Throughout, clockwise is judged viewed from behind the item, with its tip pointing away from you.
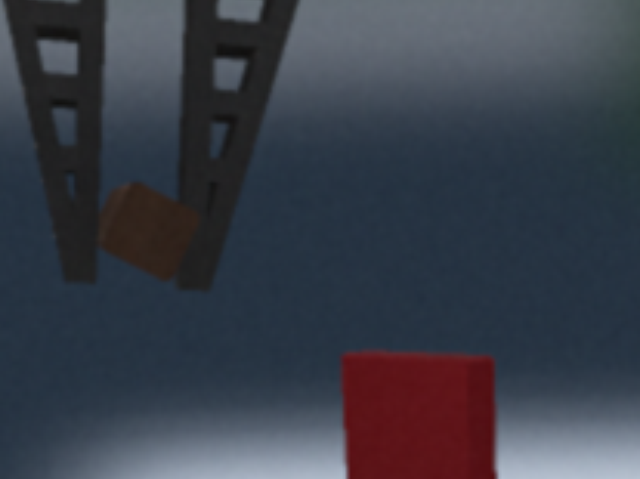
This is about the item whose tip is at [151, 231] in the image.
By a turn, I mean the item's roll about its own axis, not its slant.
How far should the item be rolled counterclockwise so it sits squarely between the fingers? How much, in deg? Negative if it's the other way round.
-23
